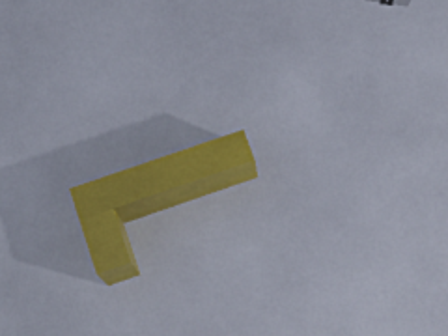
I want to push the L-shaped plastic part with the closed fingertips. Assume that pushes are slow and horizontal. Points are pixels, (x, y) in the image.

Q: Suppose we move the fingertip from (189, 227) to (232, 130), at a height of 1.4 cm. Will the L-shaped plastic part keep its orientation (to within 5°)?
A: No
